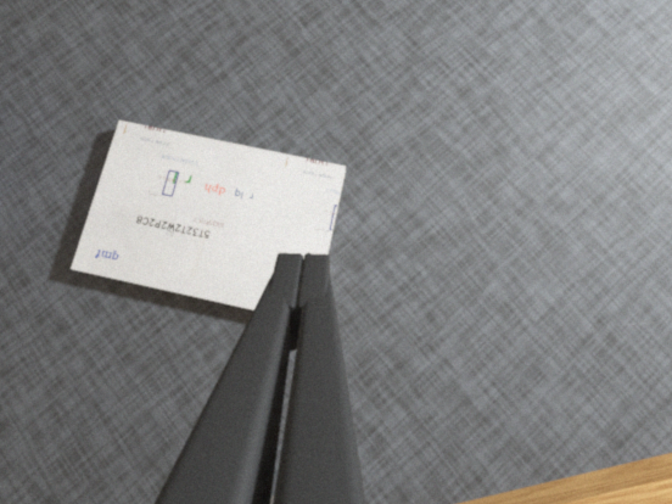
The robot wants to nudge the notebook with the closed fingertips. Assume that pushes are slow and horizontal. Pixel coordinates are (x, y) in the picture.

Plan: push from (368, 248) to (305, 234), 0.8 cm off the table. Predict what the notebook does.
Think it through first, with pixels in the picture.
In the picture, it goes mostly left.
The center of mass is at (213, 217).
The push's line passes through the center of mass.
Pushing left, through the center of mass, slides it with almost no turn.
Answer: It slides along with almost no turn.
